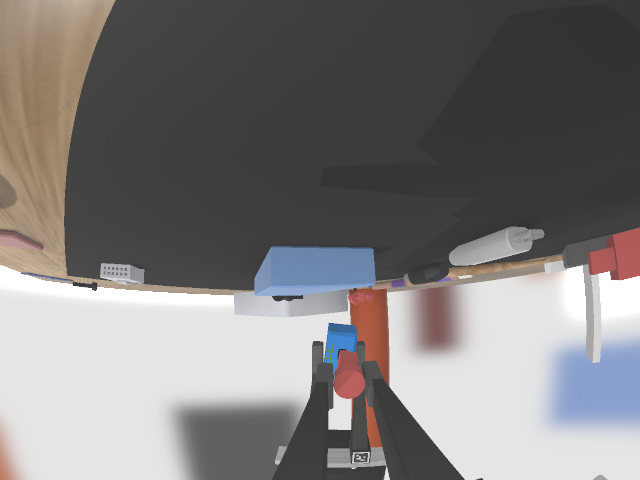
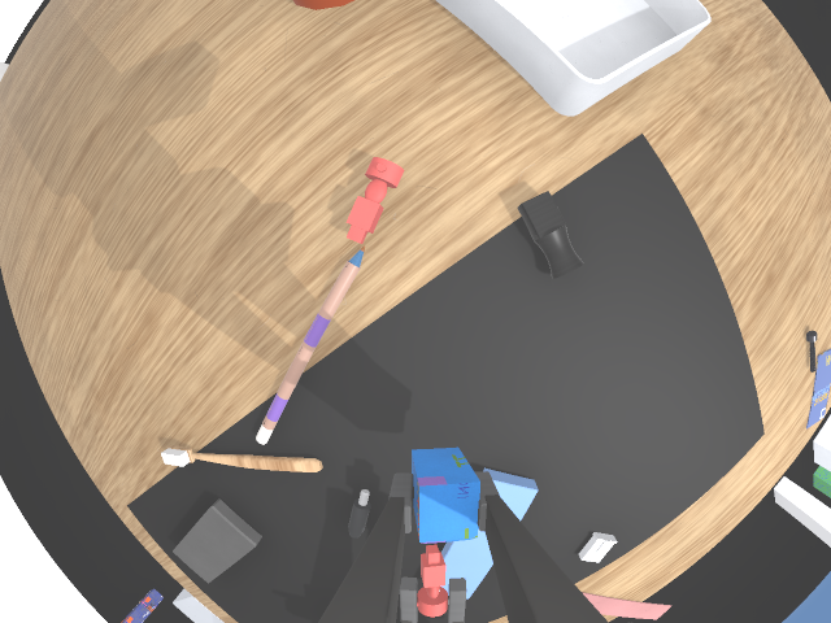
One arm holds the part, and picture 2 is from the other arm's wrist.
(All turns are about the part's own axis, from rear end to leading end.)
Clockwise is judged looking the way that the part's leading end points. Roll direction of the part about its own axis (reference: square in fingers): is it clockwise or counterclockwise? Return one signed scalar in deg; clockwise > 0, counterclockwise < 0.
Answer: 12
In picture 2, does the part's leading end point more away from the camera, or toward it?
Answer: Toward
